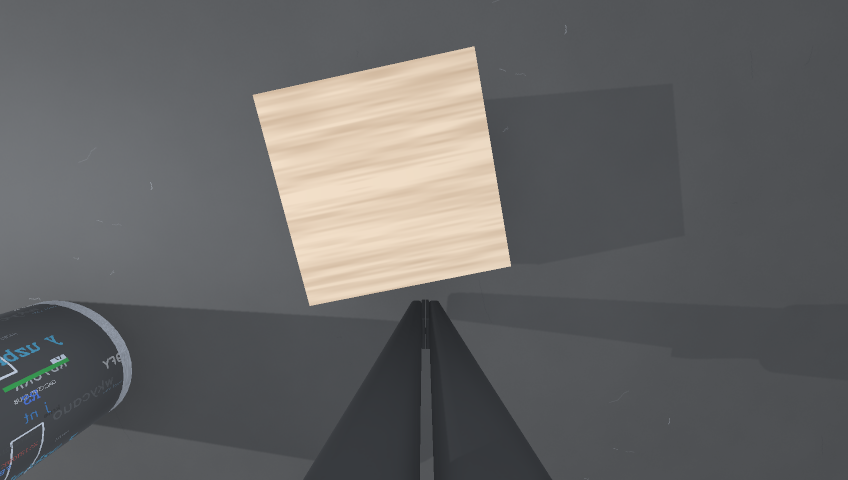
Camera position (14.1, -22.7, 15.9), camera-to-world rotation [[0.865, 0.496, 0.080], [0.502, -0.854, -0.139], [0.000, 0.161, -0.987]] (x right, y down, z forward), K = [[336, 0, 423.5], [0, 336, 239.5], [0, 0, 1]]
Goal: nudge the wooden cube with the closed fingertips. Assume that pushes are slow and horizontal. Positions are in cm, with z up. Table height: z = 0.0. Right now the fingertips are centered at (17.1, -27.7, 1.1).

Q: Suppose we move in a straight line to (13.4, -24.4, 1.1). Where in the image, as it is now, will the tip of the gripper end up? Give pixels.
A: (388, 210)

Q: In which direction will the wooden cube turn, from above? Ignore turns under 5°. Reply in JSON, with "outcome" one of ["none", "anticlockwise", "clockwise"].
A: {"outcome": "clockwise"}

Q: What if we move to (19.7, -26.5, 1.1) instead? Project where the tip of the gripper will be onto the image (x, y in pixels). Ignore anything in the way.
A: (487, 318)
